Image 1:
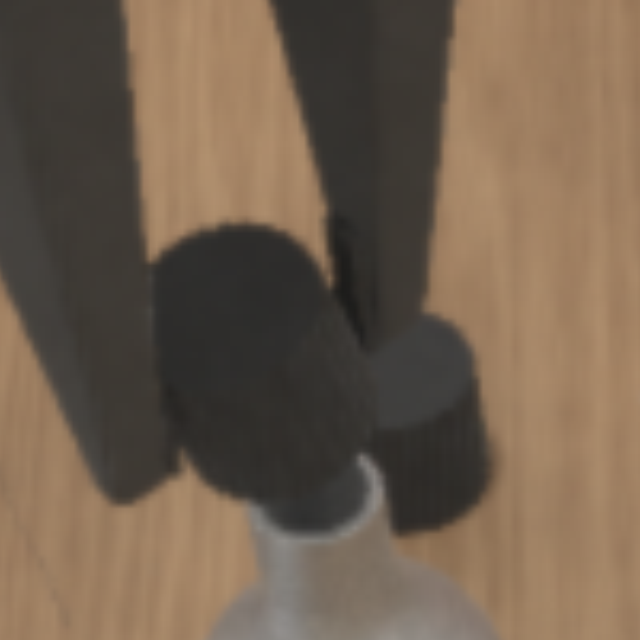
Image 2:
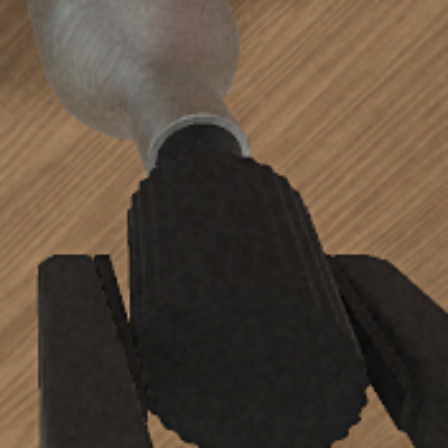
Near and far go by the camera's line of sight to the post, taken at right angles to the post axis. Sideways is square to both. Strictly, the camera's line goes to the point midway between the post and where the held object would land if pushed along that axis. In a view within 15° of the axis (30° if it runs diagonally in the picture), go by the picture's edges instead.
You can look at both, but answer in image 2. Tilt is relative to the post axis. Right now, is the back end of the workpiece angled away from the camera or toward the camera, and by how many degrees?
Toward the camera, 6 degrees

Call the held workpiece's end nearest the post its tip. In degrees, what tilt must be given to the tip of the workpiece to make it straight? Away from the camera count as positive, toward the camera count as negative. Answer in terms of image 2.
-6°

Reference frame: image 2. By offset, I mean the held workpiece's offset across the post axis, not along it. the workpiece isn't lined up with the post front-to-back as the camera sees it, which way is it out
forward, toward the camera

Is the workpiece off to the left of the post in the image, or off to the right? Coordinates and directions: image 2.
It's off to the left.

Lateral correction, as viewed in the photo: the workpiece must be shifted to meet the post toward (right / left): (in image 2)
Right

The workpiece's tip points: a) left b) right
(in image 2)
b
